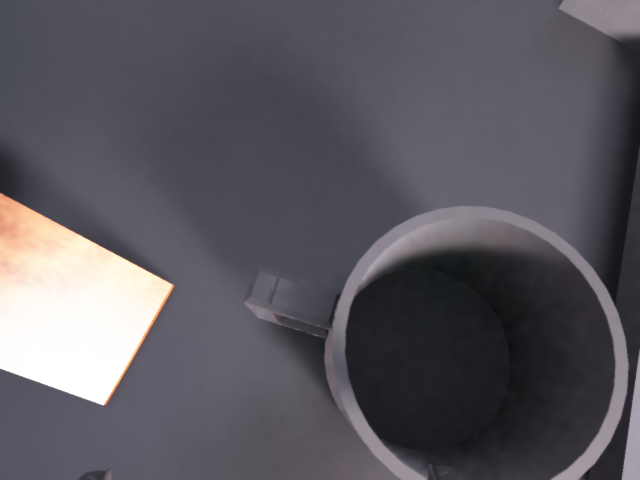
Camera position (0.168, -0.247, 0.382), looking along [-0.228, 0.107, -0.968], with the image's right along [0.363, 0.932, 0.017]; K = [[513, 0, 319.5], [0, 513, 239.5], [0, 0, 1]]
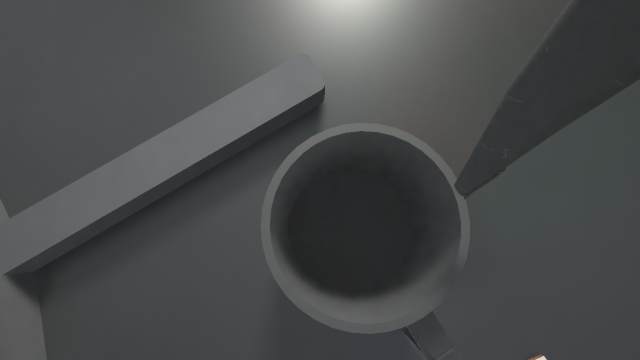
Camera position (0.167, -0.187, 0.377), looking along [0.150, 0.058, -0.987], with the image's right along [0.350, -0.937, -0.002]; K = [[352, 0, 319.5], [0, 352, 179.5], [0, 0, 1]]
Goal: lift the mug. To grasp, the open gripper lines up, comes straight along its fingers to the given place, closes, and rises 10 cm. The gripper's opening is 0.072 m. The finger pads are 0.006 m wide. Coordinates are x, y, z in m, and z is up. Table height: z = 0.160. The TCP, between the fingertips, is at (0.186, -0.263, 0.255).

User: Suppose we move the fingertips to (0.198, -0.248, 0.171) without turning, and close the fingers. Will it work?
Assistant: No
